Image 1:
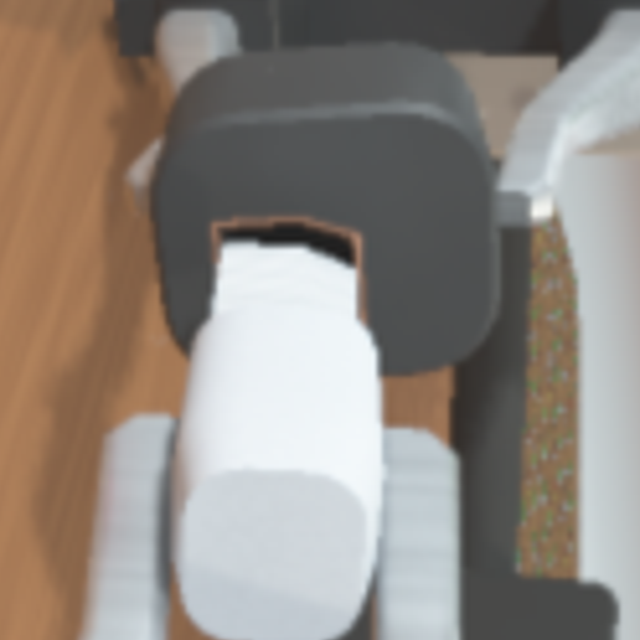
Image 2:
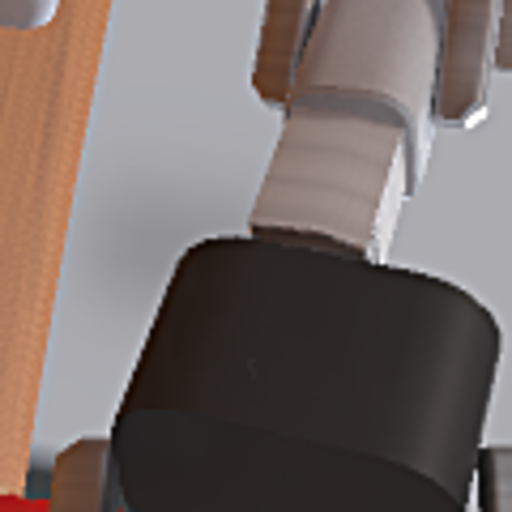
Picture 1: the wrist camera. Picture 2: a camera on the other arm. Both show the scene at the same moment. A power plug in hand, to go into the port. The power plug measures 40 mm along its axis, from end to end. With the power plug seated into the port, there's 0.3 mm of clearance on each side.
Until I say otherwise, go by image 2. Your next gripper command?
Twist the power plug 7° counterclockwise, as seen from its back end. Then push it straight in.
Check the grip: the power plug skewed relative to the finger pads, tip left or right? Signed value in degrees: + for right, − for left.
0
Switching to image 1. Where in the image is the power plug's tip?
(286, 308)
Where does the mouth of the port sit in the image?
(290, 285)
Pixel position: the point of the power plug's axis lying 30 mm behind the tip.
(277, 485)
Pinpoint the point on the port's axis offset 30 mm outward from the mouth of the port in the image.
(283, 451)
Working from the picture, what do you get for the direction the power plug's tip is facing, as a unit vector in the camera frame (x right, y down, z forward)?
[0.00, -0.41, 0.91]
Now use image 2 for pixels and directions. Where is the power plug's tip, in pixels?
(312, 270)
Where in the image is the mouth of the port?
(300, 311)
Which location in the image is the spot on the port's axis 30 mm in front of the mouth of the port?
(369, 102)
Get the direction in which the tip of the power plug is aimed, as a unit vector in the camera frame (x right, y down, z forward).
[-0.23, 0.79, -0.56]
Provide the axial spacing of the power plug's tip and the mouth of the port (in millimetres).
5.3 mm
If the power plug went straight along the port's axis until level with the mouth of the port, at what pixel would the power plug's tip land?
(298, 311)
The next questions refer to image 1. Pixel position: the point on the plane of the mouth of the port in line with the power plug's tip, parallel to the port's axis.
(287, 284)
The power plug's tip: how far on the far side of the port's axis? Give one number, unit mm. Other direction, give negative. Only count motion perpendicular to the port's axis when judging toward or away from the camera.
-0.1
